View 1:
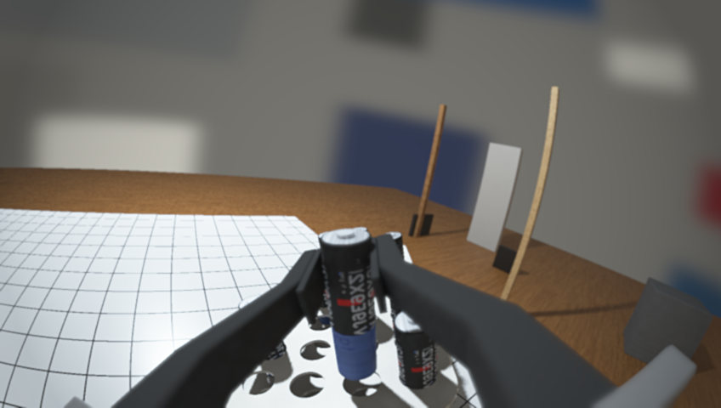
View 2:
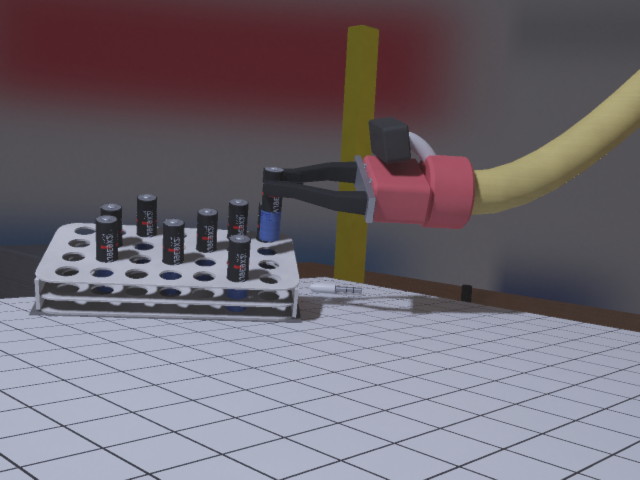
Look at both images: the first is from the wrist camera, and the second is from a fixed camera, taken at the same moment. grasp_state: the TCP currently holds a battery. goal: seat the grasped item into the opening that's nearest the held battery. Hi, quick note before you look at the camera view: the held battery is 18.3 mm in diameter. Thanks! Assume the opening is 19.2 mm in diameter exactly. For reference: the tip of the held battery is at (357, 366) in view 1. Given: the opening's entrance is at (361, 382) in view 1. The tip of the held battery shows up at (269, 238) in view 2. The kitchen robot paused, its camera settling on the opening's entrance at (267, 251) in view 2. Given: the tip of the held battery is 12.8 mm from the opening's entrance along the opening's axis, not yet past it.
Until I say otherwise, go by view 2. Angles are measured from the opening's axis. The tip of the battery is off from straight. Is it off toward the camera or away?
toward
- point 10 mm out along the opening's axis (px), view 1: (358, 369)
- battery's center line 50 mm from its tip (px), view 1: (348, 273)
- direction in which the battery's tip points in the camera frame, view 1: [0.06, 0.98, 0.20]
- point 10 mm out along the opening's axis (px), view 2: (268, 241)
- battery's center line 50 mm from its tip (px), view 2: (273, 185)
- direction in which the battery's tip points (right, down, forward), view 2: [-0.09, 0.95, 0.31]
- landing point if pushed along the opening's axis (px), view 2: (268, 251)
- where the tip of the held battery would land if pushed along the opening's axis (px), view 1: (361, 383)

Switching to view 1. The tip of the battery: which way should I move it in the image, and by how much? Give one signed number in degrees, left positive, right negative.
-5°
